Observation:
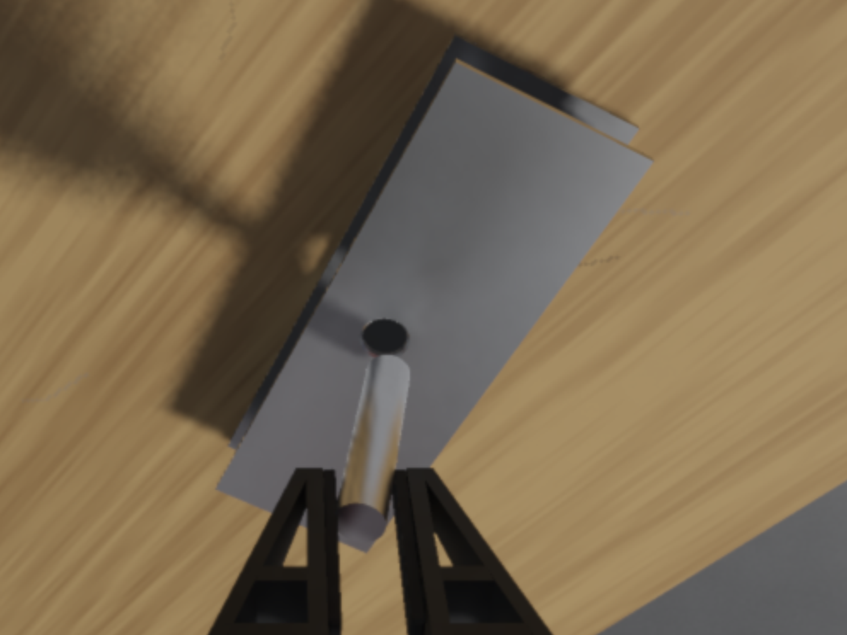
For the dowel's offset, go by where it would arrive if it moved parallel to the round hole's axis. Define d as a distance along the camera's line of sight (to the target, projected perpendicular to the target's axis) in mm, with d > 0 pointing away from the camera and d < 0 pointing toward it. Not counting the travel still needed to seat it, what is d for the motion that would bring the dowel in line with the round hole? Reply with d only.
-2.9
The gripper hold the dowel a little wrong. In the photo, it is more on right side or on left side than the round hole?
Right side
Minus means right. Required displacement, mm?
1.1 mm
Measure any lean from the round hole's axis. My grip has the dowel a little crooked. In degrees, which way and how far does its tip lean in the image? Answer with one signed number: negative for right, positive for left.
-3°
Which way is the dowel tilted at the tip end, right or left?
Right
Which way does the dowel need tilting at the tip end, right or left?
Left
